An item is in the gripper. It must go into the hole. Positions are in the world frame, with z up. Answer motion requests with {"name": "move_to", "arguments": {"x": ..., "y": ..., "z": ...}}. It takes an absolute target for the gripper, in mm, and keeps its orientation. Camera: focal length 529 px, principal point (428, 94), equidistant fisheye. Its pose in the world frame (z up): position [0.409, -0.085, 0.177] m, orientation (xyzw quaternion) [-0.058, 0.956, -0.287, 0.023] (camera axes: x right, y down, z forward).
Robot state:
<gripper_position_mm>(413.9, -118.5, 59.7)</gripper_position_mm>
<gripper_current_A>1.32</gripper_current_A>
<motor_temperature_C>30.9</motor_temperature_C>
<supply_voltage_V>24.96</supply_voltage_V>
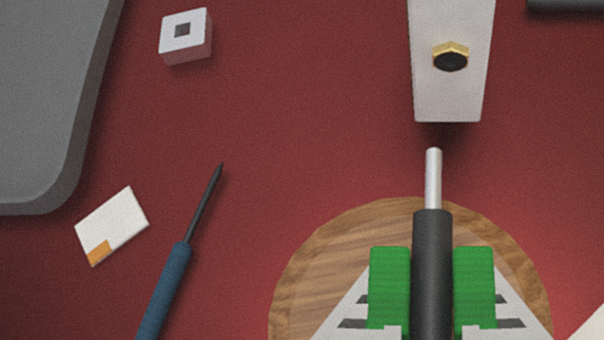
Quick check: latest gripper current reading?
1.32 A

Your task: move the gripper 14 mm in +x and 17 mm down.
{"name": "move_to", "arguments": {"x": 427.9, "y": -118.5, "z": 42.7}}

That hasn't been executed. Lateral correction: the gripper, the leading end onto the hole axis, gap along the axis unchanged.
{"name": "move_to", "arguments": {"x": 409.8, "y": -119.0, "z": 73.4}}
